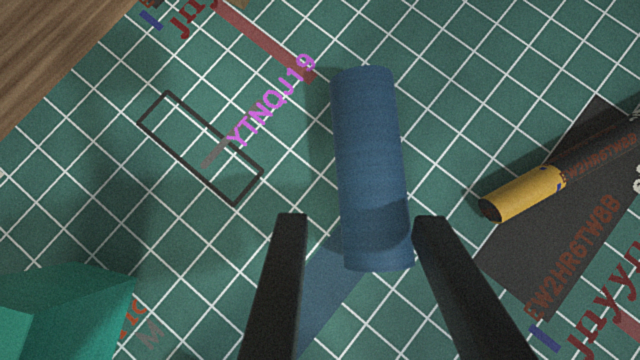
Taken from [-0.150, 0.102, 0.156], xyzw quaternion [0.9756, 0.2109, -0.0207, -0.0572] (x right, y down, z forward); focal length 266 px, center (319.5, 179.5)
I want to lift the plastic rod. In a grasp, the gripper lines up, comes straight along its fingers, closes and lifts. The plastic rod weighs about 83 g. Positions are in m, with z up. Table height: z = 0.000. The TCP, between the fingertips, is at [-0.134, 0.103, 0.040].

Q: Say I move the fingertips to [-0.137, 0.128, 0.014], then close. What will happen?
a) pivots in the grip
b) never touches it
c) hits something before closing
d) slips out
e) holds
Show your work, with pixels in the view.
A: Open fingertips: [326, 177] and [408, 178]
Their height above the table: 0.014 m
Way in: clear.
The fingers overlap it by 0.030 m from their tips.
Width at the pads: 0.035 m
Once gripped, the pads press on it about 5° from head-on.
Weight: about 83 g
Center of mass: [369, 169]
The pads can hold that.
Answer: e

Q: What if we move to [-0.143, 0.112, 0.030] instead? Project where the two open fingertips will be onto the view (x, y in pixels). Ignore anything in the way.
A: [299, 198] and [392, 200]

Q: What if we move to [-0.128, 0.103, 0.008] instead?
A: [322, 226] and [402, 227]
